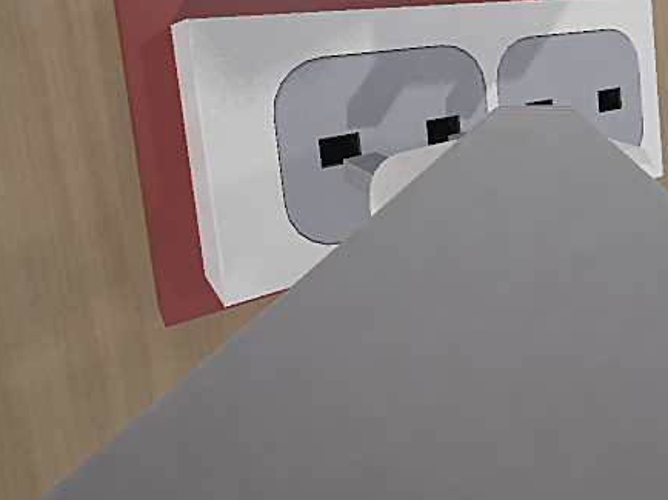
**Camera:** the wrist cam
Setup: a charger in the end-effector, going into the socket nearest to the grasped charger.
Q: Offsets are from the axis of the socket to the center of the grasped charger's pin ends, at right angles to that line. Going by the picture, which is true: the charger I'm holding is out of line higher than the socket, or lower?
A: lower
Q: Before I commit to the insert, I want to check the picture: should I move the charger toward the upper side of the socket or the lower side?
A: Move it toward the upper side in the picture.
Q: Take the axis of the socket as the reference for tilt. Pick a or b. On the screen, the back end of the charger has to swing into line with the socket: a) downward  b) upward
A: b
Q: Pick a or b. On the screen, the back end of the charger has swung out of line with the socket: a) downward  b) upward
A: a
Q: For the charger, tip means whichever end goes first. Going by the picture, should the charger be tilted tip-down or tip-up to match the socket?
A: tip-down
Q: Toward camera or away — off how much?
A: 1 mm away from the camera.
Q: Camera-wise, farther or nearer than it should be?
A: Farther
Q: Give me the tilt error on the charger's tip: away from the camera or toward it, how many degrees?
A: Toward the camera, 8°
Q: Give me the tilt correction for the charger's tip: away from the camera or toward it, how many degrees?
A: Away from the camera, 8°
